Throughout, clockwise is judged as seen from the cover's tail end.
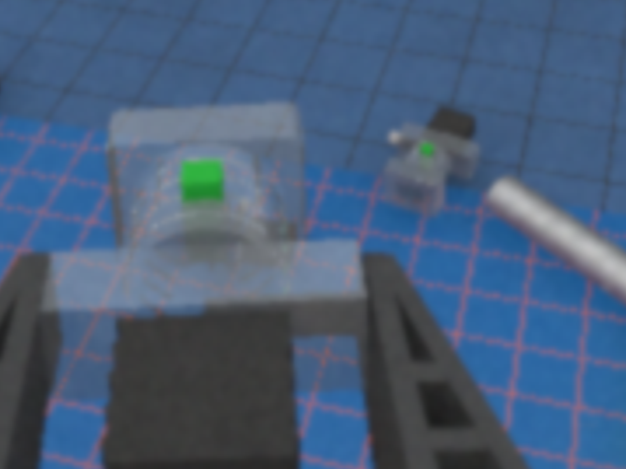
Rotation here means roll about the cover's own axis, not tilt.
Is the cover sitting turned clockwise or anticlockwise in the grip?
Anticlockwise
